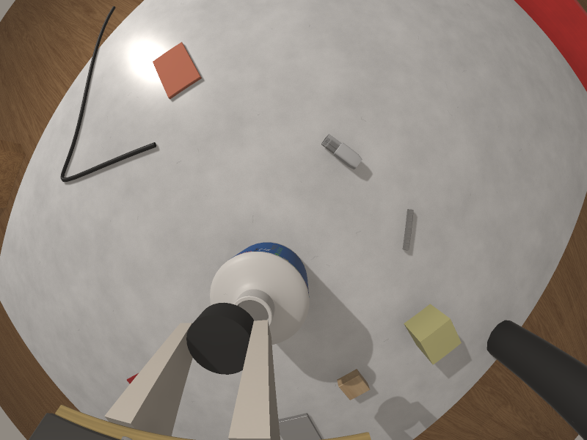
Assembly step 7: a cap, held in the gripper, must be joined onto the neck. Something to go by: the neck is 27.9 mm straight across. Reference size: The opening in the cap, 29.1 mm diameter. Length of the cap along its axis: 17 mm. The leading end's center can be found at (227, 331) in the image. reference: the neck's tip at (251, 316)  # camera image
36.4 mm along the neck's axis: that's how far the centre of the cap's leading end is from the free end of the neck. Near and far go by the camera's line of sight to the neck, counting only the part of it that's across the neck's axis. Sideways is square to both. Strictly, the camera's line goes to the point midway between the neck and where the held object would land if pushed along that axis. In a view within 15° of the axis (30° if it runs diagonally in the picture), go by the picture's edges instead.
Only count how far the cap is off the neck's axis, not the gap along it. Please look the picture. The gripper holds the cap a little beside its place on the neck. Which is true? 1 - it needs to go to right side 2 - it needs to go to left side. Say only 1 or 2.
1
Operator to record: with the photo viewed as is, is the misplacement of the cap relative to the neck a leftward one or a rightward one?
Leftward
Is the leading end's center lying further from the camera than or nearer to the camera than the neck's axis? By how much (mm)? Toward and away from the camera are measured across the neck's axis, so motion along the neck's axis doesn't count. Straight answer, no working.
2.9 mm nearer
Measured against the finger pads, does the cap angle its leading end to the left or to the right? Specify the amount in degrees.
0°
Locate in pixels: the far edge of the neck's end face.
(242, 331)
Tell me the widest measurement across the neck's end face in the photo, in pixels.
41
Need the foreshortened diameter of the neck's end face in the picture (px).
36
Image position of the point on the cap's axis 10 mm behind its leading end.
(222, 339)
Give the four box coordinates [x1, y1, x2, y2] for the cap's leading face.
[198, 302, 258, 356]
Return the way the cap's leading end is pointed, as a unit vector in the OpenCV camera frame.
[-0.01, -0.03, 1.00]
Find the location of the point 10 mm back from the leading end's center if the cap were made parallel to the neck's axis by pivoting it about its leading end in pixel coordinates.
(221, 339)
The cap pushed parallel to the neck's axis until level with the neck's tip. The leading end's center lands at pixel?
(242, 306)
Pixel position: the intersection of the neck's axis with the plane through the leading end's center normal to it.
(238, 342)
